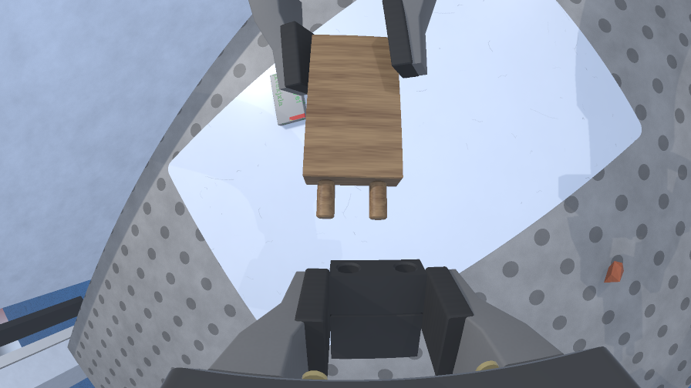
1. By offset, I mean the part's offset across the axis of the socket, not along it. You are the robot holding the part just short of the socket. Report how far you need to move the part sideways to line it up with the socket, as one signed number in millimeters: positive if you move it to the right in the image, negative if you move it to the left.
+9.7 mm
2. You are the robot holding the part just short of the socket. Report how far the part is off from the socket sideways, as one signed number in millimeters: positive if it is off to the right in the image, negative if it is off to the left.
-9.7 mm
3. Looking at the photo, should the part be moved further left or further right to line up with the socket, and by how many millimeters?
Further right, 9.7 mm
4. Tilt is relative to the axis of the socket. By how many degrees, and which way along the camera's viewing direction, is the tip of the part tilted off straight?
25° toward the camera
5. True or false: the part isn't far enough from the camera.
False
